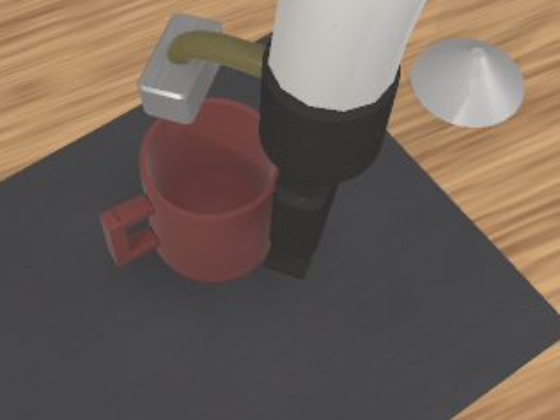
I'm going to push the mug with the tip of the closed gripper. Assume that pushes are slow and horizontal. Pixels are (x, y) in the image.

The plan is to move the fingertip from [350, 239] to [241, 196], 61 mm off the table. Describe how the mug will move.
It slides along with almost no turn.
